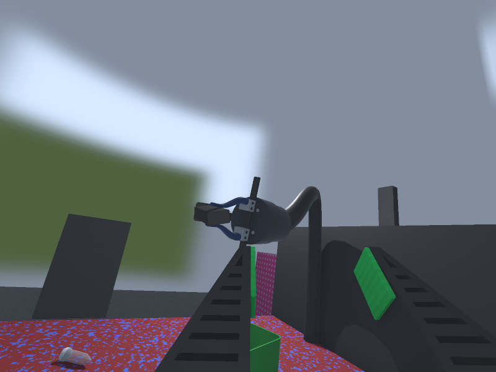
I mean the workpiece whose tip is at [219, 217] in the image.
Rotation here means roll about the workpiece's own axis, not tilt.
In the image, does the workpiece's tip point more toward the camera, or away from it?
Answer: Toward

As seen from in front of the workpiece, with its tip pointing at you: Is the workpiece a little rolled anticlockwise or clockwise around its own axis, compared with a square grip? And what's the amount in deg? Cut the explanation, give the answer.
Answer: Anticlockwise, 18 deg
